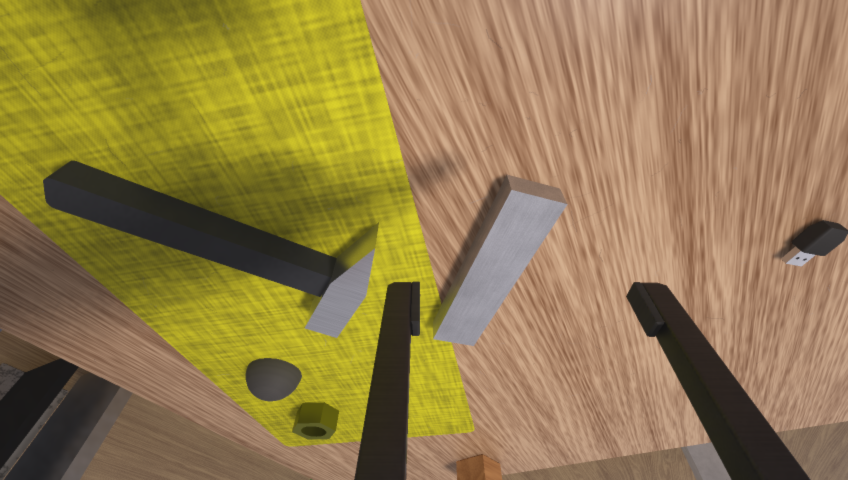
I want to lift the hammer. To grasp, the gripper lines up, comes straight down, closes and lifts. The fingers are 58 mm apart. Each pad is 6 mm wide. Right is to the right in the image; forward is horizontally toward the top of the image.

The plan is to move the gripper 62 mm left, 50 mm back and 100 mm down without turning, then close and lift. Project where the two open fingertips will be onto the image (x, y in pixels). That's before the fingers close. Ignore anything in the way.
(313, 213) and (415, 213)

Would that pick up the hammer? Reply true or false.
false

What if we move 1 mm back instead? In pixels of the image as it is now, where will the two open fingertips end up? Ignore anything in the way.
(420, 289) and (628, 289)

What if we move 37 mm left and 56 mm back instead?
(323, 387) and (477, 387)

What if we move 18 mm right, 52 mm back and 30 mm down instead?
(464, 317) and (599, 317)

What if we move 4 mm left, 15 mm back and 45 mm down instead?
(412, 227) and (559, 227)

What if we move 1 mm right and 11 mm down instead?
(423, 261) and (616, 261)

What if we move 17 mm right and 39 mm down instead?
(468, 205) and (630, 205)

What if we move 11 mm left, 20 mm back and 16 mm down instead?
(388, 293) and (556, 293)
